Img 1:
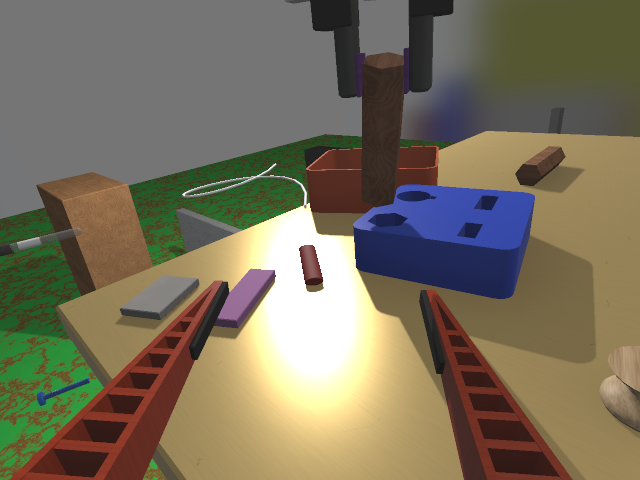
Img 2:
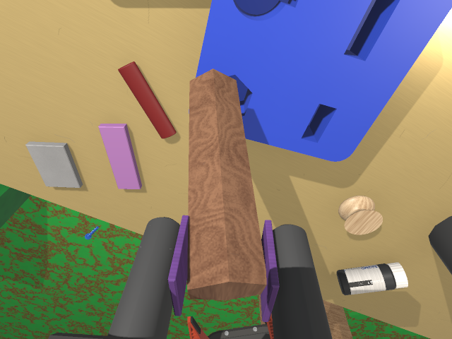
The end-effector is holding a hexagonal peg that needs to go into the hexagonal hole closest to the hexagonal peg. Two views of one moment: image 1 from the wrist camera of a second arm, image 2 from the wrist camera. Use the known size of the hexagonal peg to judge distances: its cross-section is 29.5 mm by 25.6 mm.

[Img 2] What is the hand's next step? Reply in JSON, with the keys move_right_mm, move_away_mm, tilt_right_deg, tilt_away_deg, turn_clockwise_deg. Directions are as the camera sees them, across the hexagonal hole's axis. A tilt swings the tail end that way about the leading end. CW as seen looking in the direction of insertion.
{"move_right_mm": 9.5, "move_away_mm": 9.3, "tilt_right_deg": -9, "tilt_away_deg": -17, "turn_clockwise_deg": 14}

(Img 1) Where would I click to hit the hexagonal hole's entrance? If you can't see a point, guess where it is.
(387, 219)

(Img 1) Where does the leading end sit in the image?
(378, 196)

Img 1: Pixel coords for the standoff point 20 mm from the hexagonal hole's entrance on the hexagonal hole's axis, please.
(387, 195)

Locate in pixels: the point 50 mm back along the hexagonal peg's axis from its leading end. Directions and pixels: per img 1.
(381, 140)

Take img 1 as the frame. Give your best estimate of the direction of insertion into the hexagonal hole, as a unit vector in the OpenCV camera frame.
[0.09, 0.91, 0.41]

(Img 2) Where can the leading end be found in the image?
(213, 91)

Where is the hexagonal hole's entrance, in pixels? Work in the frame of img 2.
(227, 98)

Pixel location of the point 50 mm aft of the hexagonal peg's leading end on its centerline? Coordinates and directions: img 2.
(217, 161)

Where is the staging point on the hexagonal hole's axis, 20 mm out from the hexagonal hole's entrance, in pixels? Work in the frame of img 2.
(226, 112)

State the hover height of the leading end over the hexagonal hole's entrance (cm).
1.59 cm

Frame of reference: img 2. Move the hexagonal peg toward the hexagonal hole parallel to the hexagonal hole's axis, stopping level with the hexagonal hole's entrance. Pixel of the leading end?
(214, 82)

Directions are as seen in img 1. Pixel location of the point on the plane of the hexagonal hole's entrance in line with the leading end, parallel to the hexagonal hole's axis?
(379, 214)
